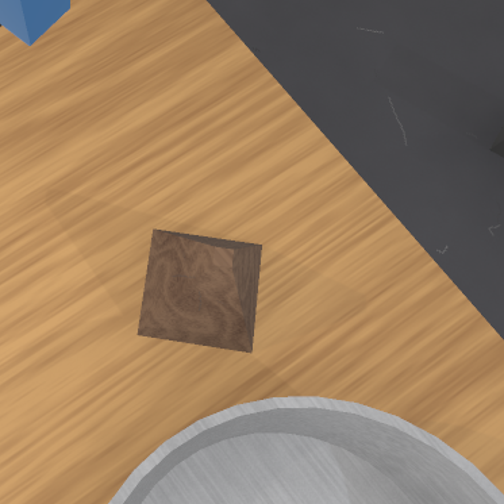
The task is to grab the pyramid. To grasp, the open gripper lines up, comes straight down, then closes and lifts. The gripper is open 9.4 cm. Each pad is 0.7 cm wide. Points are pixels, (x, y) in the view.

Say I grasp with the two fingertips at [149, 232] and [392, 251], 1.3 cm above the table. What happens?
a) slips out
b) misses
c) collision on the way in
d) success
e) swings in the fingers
a
